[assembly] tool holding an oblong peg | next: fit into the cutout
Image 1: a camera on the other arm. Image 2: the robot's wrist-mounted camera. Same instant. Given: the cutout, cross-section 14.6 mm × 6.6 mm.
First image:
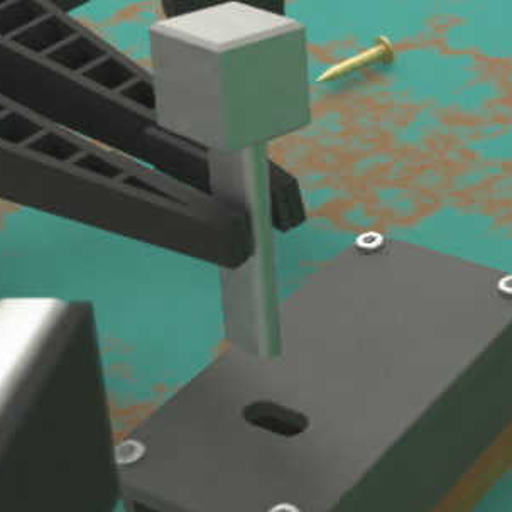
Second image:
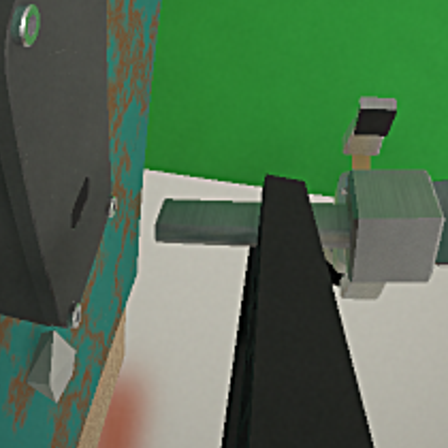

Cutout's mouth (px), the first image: [274, 417]
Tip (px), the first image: [253, 344]
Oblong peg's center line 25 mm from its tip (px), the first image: [243, 222]
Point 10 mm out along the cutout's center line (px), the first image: [265, 378]
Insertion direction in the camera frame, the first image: [0.06, 0.82, 0.58]
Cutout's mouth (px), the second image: [81, 202]
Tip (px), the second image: [161, 219]
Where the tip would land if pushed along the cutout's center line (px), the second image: [81, 206]
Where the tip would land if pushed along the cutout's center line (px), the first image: [271, 422]
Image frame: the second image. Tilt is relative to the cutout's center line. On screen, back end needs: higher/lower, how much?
Lower, 6°
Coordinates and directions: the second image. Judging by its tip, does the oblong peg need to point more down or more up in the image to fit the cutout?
up
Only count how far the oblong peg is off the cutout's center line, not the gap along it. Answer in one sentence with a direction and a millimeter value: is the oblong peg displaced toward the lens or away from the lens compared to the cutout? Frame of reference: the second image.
It is displaced 1.2 mm away from the lens.
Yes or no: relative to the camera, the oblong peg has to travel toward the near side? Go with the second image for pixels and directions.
Yes
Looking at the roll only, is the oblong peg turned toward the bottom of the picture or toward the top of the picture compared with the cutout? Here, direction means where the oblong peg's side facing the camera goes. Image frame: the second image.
Up
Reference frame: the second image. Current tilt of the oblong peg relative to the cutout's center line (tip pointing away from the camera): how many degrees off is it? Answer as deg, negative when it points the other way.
+8
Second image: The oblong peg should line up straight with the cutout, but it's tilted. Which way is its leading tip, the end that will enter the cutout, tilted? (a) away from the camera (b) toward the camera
a
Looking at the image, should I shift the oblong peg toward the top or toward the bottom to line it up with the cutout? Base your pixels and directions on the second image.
Shift it toward the top of the image.
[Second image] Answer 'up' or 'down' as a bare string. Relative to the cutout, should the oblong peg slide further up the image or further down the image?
up
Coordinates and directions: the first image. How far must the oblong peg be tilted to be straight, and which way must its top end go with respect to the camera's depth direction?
8 degrees, top end toward the camera
